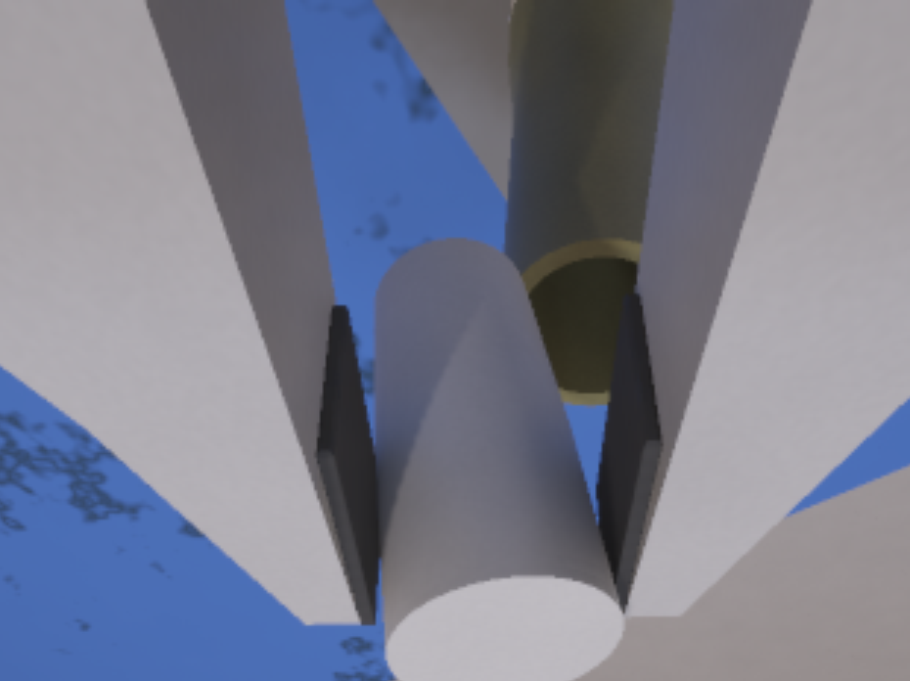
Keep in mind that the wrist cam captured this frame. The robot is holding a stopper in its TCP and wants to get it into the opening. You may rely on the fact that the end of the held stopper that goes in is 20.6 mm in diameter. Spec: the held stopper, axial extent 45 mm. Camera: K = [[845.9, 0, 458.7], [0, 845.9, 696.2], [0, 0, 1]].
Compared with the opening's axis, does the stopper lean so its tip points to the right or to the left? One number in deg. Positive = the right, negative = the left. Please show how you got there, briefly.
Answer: Tip at (449, 309)
30 mm back along its center line: (483, 514)
If it were straight, that would be at (427, 513)
The difference has a component of 55.5 px to the right
At about 10.04 px/mm, that's 55.5 / 10.04 = 5.5 mm
Its tail end leans asin(5.5 / 30) = 11° that way, so its tip points to the left
Answer: -11
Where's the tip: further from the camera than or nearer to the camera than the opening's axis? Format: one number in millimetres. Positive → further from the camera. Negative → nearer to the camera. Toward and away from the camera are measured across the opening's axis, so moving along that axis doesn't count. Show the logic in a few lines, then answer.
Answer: Tip at (449, 309), opening at (596, 330)
Gap along the axis ≈ 11.6 mm
Pushed straight in, it lands at (457, 244)
Its miss has a component of 83.8 px nearer to the camera
Scale that way ≈ 6.98 px/mm
Offset = 83.8 / 6.98 = 12.0 mm
Answer: -12.0
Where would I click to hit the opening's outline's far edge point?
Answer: (588, 393)
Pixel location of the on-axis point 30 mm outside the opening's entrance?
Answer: (597, 507)
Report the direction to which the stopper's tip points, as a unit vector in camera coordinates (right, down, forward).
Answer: [-0.12, -0.89, 0.45]
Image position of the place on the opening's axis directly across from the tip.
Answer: (596, 394)
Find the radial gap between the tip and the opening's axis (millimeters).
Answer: 21.8 mm
